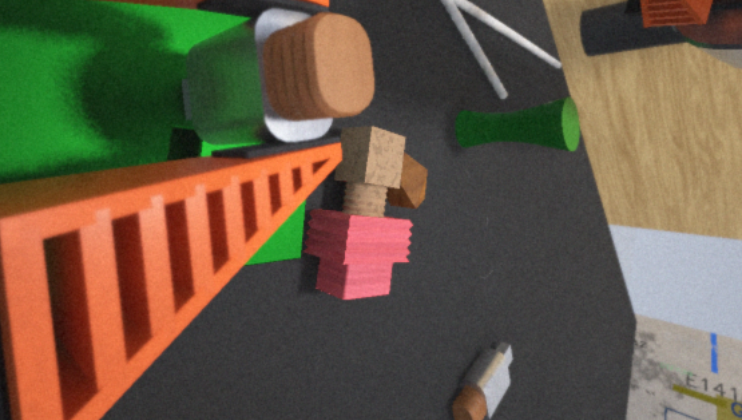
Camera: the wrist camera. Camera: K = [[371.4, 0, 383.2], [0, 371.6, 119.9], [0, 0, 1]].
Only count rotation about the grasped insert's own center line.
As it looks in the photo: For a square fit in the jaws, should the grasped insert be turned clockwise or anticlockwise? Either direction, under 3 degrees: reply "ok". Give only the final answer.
ok
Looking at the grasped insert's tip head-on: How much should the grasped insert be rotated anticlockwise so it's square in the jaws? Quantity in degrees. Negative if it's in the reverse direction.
0
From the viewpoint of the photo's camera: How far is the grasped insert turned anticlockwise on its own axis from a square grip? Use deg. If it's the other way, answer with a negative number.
0
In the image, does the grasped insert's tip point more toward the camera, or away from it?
Away
